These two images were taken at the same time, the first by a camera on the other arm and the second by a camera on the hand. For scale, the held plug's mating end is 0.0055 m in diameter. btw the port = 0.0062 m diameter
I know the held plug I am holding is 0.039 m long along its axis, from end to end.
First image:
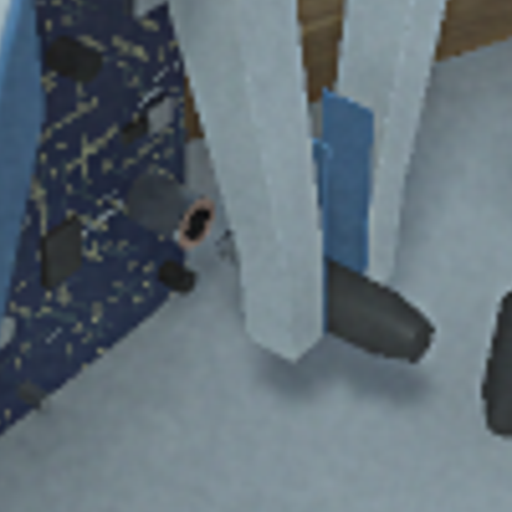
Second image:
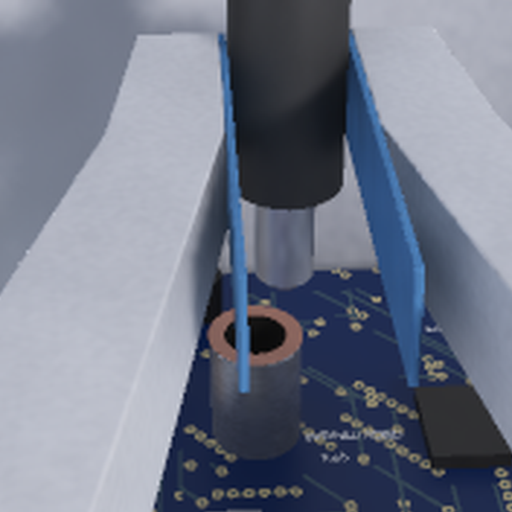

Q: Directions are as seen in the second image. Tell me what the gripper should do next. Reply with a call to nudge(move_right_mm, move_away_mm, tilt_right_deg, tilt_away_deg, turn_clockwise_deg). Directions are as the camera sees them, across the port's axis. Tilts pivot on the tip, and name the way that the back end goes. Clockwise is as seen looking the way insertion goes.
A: nudge(-2.8, 1.8, -1, 1, 0)
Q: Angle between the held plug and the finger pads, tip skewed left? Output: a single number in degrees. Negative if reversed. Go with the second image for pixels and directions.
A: 1
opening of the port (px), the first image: (197,223)
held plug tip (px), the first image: (225,241)
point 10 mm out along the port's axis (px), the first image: (244,247)
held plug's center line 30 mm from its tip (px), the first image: (372,317)
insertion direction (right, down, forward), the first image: [-0.79, -0.34, 0.51]
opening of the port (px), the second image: (255,334)
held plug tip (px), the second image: (283,277)
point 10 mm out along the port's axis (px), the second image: (254,250)
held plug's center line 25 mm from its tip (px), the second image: (288,39)
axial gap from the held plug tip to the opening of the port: 8.2 mm
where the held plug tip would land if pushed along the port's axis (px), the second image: (283,346)
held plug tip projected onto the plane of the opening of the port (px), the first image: (186,222)
